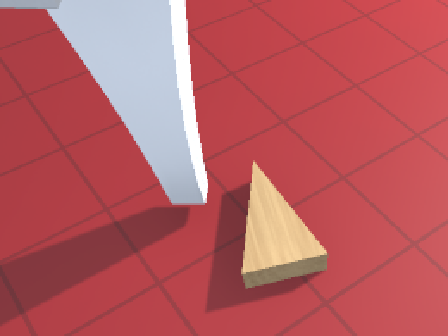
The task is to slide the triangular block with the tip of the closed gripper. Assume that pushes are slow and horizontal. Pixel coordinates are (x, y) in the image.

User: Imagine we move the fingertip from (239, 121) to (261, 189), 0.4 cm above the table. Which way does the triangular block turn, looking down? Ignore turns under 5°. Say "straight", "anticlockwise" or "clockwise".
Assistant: straight
